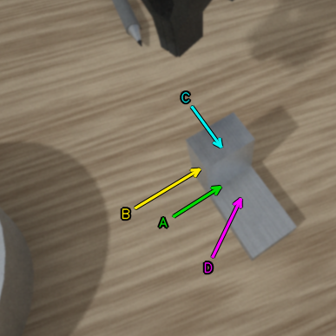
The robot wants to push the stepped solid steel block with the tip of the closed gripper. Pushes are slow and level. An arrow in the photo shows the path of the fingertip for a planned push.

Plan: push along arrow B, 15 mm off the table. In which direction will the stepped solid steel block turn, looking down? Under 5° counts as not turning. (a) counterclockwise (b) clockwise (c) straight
b
